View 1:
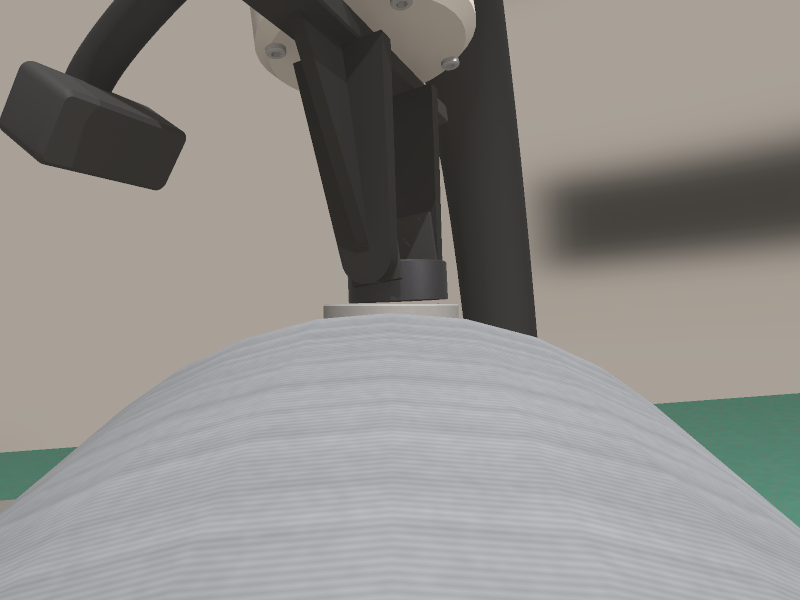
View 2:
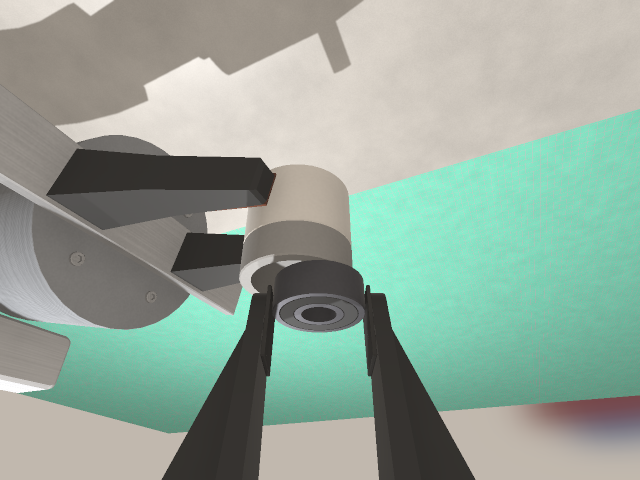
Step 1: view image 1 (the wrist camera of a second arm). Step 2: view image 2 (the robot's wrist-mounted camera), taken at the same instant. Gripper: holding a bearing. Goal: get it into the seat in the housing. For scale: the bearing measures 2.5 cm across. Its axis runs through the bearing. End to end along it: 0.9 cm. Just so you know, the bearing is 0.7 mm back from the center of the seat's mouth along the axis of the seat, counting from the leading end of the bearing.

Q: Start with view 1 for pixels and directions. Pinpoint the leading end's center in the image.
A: (398, 301)

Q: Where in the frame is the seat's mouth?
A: (391, 303)

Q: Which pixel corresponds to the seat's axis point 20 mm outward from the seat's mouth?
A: (391, 220)

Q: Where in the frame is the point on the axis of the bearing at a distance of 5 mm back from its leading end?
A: (397, 281)

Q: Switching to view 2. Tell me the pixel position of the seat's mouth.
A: (296, 283)

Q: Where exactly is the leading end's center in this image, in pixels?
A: (319, 284)

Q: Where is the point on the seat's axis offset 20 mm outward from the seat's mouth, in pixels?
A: (293, 353)

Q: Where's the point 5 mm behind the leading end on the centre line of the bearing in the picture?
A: (318, 300)

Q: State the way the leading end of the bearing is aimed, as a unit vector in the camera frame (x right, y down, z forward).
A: [0.00, -0.81, 0.59]

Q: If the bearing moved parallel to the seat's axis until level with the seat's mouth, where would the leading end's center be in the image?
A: (319, 281)

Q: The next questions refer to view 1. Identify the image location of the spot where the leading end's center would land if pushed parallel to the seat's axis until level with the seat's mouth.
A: (398, 303)

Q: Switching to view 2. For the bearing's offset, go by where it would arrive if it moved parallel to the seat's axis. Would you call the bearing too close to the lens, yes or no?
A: Yes

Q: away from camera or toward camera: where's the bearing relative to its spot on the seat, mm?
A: toward camera, 1.2 mm

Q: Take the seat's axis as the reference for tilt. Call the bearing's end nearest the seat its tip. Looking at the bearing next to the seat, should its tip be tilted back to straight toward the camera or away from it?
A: Its tip should be tilted back toward the camera.
